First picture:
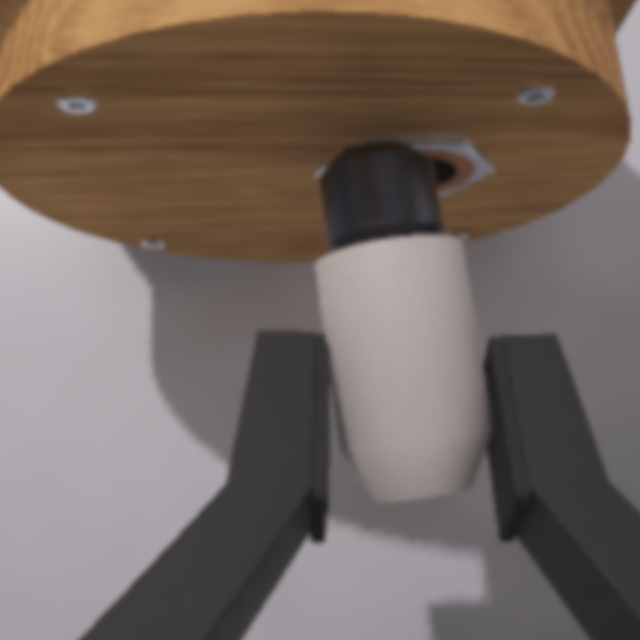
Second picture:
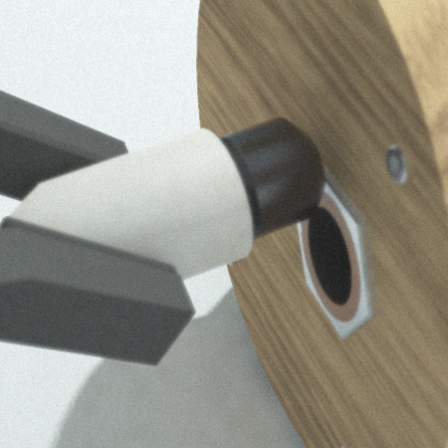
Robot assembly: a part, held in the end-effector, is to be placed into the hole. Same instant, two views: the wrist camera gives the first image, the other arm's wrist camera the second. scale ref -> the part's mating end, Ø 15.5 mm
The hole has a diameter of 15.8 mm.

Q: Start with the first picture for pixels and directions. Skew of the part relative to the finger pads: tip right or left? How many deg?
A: left, 9 deg
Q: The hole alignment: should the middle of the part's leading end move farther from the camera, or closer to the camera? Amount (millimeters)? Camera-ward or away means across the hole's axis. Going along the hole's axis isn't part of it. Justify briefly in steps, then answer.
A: The first picture: tip at (373, 155), hole at (406, 174)
The second picture: tip at (306, 163), hole at (329, 256)
Let g be the gap along the axis, d the offset away from the first picture's camera, and s the offset to the right in the first picture
s ≈ -4.5 mm
In the first picture it looks -3.0 mm out along the axis: 0.94 g + 0.34 d + 0.01 s = -3.0
In the second picture it looks -14.1 mm across the axis (down is positive): 0.78 d + 0.63 s = -14.1
Solving: g = 2.1 mm, d = -14.4 mm
Answer: farther, 14.4 mm
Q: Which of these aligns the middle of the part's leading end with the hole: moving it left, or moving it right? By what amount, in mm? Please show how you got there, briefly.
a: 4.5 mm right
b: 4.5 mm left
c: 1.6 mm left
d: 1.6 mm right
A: Tip at (373, 155), hole at (406, 174)
Gap along the axis ≈ 2.2 mm
Pushed straight in, it lands at (372, 140)
Its miss has a component of 31.5 px left
Scale that way ≈ 6.97 px/mm
Offset = 31.5 / 6.97 = 4.5 mm
Answer: a
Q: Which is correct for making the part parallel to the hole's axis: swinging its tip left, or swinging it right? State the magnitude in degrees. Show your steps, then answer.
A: Tip at (373, 155)
30 mm back along its center line: (407, 376)
If it were straight, that would be at (384, 377)
The difference has a component of 23.0 px right
At about 7.94 px/mm, that's 23.0 / 7.94 = 2.9 mm
Its rear end leans asin(2.9 / 30) = 6° that way, so its tip points left
Answer: right, 6 deg
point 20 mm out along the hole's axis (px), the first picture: (414, 304)
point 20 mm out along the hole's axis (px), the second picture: (207, 288)
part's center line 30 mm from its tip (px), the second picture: (119, 231)
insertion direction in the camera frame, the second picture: [0.94, -0.26, 0.20]
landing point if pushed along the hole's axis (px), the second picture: (319, 160)
